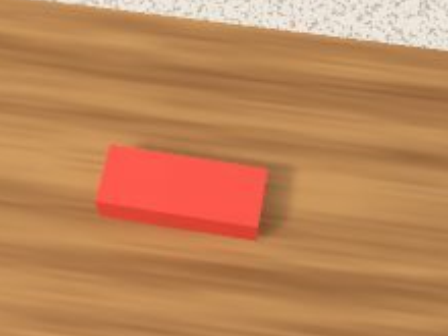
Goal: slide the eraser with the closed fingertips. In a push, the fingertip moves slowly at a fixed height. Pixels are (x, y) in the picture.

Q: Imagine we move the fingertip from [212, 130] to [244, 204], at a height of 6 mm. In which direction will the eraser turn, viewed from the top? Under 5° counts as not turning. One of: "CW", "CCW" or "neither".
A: CW
